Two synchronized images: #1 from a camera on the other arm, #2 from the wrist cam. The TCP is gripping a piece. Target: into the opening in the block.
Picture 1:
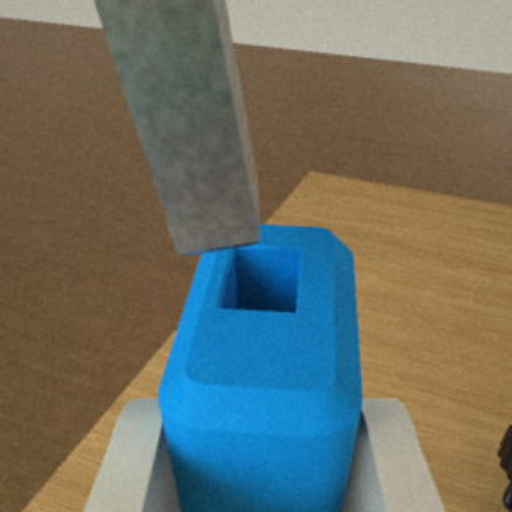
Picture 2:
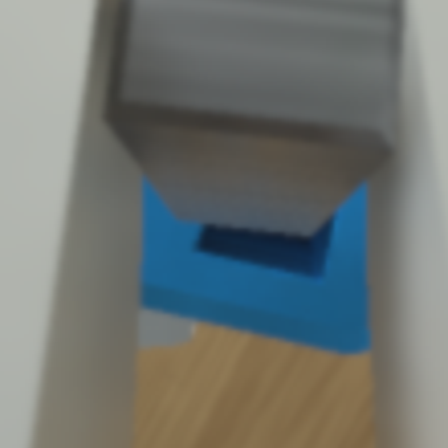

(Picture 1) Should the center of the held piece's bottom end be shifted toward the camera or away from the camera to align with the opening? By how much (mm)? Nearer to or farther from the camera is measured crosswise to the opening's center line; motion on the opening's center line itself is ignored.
Away, 1.8 mm
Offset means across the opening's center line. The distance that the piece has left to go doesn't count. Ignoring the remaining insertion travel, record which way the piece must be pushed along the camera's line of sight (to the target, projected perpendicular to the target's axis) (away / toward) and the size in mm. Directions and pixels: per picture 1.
Away, 1.8 mm
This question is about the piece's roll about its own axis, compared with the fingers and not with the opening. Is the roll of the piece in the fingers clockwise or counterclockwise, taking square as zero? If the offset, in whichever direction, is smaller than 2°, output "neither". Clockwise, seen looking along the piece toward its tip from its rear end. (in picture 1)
Clockwise
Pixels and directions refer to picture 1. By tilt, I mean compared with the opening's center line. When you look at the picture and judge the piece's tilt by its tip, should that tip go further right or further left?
The tip should go further left.
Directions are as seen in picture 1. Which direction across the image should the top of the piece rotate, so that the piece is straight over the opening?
Right
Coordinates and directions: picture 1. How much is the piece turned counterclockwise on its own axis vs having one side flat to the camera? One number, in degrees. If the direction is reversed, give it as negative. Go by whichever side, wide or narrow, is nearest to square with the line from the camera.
-9
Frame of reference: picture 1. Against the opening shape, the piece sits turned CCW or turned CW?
CCW
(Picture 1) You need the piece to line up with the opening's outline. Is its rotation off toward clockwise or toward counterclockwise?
It's off toward counterclockwise.
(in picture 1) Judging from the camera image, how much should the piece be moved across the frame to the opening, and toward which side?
3.4 mm toward the right
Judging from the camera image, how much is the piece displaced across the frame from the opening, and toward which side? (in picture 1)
3.4 mm toward the left
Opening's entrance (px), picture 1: (262, 275)
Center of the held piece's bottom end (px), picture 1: (221, 221)
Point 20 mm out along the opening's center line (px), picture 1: (263, 8)
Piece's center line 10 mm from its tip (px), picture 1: (188, 85)
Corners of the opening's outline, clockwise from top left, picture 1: (234, 245), (300, 248), (295, 310), (219, 306)
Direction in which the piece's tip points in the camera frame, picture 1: [0.17, 0.68, 0.72]
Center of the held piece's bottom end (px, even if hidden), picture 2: (248, 186)
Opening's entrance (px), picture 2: (268, 225)
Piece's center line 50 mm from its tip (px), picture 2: (256, 63)
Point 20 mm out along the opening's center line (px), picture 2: (271, 260)
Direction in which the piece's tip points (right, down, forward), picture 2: [0.00, 0.26, 0.97]
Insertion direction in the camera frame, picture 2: [0.01, 0.09, 1.00]
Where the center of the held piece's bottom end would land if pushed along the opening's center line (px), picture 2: (249, 180)
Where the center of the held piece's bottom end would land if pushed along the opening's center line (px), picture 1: (225, 287)
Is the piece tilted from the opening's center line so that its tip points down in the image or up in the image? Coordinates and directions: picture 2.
Down
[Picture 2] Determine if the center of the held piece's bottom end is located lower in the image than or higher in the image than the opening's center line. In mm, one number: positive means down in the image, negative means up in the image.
-3.5
